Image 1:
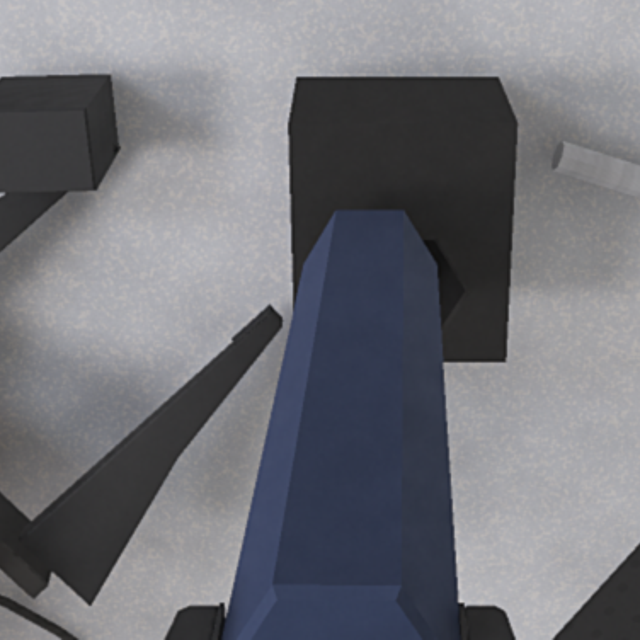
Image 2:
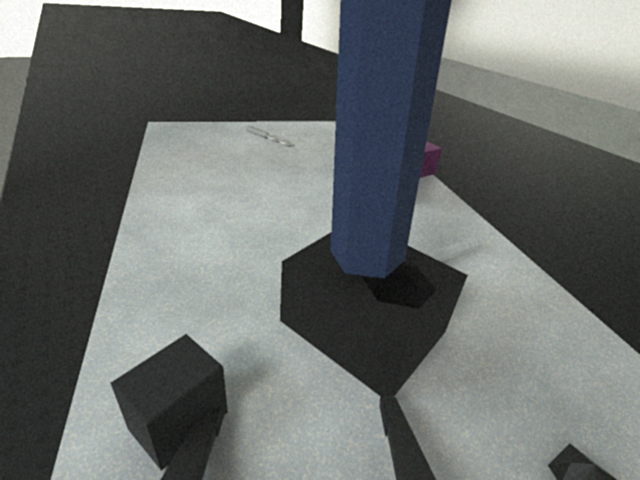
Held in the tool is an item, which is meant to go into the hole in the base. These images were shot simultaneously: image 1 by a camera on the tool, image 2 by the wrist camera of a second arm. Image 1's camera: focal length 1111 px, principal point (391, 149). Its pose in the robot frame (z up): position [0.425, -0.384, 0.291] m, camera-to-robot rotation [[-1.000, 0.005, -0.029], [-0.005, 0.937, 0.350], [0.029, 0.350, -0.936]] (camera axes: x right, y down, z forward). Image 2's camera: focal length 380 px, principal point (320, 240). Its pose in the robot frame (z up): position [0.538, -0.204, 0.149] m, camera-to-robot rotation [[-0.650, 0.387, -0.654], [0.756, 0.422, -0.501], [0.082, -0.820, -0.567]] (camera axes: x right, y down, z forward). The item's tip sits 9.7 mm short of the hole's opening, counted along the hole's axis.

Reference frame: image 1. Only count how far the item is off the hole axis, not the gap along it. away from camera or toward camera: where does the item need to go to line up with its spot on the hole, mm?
away from camera, 13.8 mm
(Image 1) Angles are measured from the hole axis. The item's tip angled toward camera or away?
away
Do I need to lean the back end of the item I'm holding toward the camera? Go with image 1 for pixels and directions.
No.
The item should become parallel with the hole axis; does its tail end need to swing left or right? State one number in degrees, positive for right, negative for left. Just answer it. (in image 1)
2
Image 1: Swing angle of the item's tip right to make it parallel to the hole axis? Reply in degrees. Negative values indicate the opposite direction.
-2
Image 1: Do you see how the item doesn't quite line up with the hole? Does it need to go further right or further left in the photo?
It needs to go further right.
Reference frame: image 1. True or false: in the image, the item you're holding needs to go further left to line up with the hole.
False
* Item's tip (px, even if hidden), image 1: (370, 262)
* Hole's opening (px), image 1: (400, 293)
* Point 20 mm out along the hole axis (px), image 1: (403, 333)
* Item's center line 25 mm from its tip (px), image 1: (366, 308)
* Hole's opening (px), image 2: (399, 281)
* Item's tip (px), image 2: (367, 257)
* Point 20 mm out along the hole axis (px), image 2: (408, 244)
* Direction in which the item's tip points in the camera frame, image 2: [-0.02, 0.82, 0.57]
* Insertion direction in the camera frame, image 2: [-0.08, 0.82, 0.57]
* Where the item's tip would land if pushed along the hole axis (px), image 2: (363, 274)
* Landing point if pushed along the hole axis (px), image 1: (369, 244)
